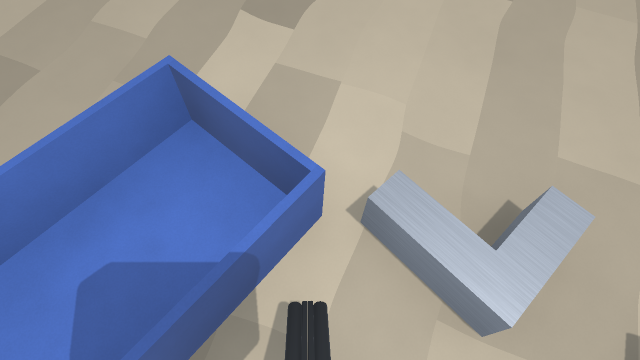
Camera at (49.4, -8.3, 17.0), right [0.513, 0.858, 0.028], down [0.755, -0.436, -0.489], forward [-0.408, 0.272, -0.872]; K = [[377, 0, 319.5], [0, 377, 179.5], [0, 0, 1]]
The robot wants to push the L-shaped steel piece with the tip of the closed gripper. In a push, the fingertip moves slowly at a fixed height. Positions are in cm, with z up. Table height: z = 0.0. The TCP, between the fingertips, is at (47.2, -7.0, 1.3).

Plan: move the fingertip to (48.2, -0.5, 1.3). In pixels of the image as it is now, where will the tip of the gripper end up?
(449, 258)

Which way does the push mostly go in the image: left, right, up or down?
right

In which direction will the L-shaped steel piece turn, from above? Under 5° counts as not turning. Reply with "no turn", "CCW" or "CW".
no turn
